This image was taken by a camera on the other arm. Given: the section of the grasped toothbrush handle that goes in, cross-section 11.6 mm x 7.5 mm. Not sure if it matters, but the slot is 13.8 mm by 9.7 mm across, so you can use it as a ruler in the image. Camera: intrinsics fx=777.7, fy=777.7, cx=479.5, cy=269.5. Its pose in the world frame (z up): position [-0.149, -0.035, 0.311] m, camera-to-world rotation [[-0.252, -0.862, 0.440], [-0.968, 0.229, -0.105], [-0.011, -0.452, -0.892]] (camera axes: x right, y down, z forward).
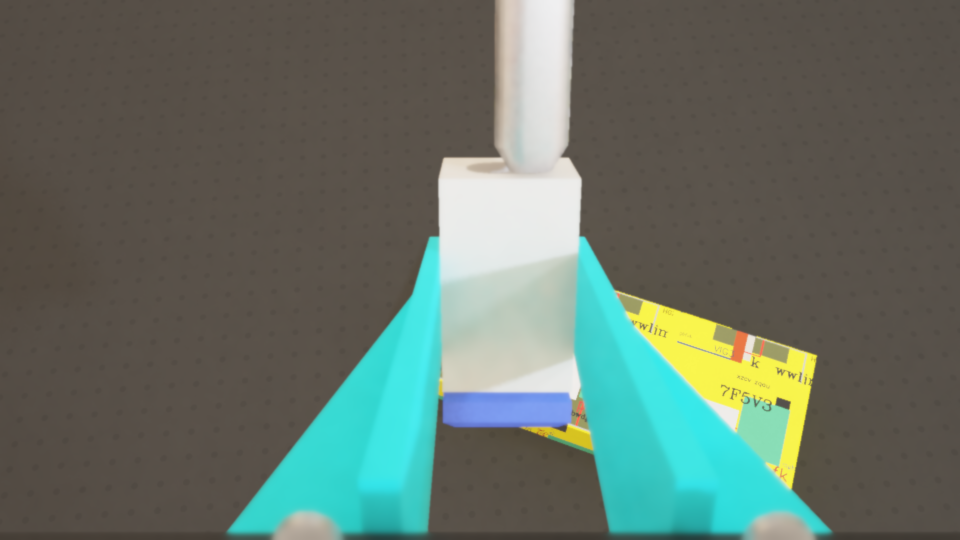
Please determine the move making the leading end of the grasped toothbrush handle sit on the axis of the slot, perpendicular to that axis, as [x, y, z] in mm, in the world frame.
[3.6, 2.6, -2.7]

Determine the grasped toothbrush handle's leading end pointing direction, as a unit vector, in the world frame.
[-0.66, 0.18, -0.73]

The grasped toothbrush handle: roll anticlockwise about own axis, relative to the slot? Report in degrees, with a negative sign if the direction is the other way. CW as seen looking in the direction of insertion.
14

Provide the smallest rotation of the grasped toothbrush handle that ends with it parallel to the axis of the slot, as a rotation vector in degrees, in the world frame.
[0, 1, 0]

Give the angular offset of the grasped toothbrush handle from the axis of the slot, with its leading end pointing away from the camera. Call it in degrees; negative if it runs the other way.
1

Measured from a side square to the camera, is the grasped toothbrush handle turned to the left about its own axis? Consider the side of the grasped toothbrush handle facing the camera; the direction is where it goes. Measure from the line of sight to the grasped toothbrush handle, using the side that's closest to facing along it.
No

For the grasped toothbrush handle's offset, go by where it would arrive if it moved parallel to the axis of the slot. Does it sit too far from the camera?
No.

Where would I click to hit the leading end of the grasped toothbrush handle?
(530, 169)

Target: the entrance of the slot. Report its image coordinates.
(508, 167)

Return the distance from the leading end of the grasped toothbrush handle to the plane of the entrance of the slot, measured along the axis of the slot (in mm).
0.5

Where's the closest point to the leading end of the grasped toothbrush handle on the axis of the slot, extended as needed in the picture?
(508, 165)

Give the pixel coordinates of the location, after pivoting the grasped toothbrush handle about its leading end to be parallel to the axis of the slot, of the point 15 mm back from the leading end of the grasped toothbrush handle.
(532, 71)

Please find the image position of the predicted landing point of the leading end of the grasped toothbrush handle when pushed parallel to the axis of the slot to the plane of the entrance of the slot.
(530, 172)

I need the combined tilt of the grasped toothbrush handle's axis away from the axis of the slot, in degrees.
1
